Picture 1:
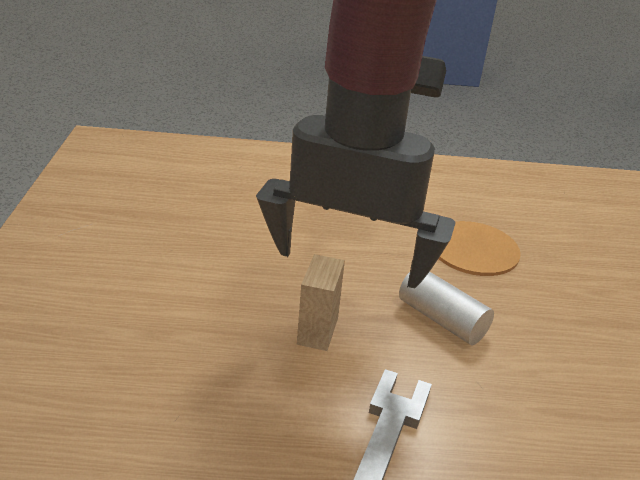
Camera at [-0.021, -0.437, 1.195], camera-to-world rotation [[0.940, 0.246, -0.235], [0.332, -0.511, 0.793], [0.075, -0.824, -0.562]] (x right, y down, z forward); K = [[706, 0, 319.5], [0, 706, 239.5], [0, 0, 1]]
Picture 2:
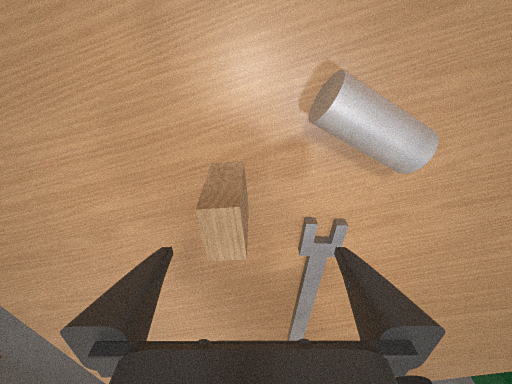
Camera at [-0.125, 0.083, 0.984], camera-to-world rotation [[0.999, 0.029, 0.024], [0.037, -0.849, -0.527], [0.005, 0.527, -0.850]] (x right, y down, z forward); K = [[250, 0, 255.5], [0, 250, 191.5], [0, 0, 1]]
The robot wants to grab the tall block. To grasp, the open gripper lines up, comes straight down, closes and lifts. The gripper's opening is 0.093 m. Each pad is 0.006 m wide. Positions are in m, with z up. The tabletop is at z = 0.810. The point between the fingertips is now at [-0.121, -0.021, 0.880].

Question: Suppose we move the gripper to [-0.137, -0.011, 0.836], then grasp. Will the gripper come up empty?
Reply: No

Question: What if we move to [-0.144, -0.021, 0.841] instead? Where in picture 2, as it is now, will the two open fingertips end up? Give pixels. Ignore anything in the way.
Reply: [155, 209] and [287, 209]

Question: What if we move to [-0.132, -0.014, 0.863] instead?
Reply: [160, 221] and [311, 221]
